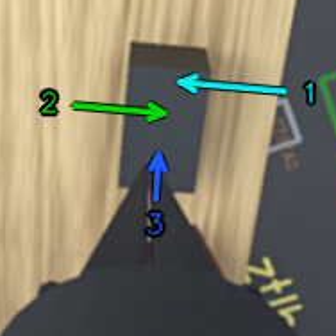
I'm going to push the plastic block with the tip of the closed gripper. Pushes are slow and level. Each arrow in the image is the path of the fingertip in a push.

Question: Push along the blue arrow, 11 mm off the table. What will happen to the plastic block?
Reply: It slides along with almost no turn.
